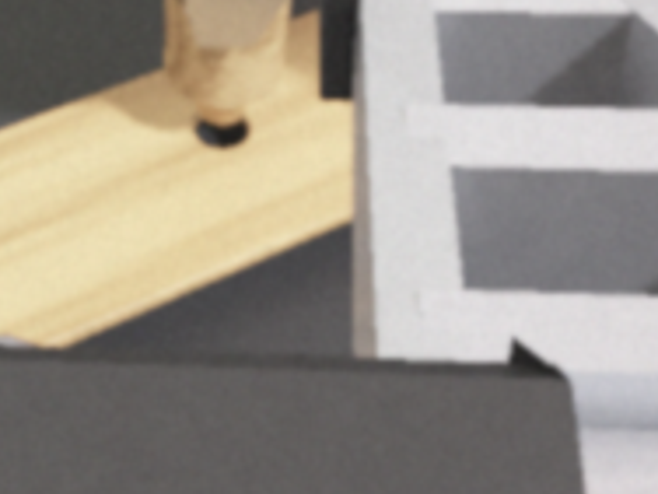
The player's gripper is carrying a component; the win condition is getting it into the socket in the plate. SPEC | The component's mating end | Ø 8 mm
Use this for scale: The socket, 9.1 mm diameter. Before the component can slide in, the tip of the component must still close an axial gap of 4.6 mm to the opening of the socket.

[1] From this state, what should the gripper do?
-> It's lined up and straight, so guide it straight in.
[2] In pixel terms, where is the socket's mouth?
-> (221, 127)
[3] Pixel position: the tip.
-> (221, 106)
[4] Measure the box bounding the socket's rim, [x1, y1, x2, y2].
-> [192, 106, 249, 147]
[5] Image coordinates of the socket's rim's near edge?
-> (220, 147)
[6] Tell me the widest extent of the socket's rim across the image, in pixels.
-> 57
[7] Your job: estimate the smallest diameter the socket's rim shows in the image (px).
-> 41
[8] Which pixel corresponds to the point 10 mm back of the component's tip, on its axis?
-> (224, 60)
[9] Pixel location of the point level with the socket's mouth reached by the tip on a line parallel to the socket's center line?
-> (220, 127)
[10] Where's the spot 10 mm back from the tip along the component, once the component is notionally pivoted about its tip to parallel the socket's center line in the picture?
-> (224, 60)
